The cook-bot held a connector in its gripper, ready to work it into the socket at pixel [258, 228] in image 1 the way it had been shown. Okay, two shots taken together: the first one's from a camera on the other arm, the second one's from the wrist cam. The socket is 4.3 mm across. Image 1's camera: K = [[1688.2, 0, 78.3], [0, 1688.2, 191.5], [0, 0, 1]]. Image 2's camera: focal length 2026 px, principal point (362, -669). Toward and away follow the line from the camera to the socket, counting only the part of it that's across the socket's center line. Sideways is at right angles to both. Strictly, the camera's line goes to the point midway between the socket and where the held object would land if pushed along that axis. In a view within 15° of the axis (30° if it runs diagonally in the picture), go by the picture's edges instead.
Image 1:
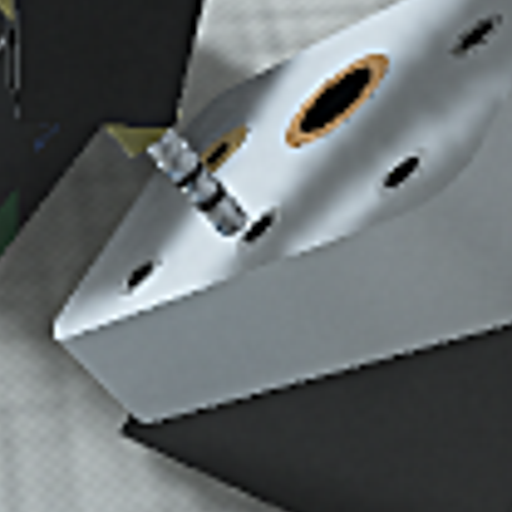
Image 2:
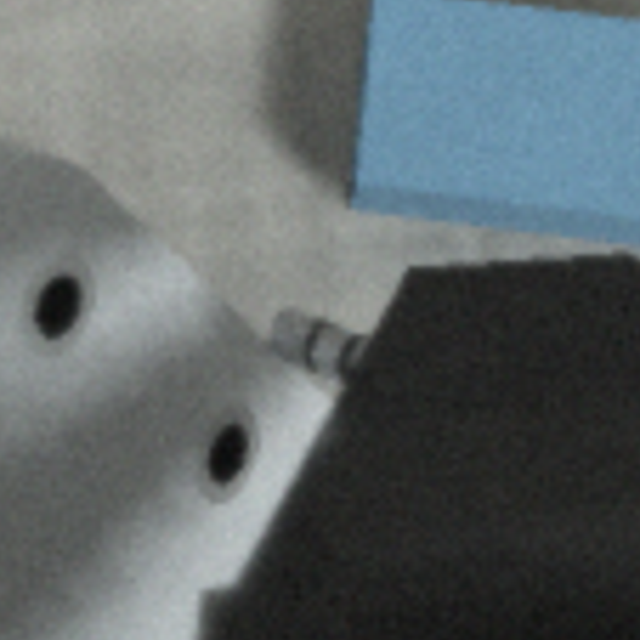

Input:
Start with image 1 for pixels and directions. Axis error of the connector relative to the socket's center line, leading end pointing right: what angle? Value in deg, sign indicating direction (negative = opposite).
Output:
-2.4
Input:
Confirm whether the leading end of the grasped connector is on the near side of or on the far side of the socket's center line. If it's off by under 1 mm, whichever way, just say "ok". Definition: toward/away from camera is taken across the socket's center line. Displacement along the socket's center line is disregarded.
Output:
near side
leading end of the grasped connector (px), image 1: (238, 228)
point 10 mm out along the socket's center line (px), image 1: (199, 167)
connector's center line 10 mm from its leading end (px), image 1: (178, 160)
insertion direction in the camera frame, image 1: [0.68, 0.69, 0.25]
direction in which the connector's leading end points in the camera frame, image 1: [0.65, 0.72, 0.26]
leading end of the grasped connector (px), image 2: (280, 330)
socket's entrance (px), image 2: (228, 454)
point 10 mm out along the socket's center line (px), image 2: (325, 497)
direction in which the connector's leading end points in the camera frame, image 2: [-0.71, 0.06, 0.70]
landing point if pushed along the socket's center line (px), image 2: (231, 311)
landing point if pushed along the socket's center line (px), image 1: (270, 262)
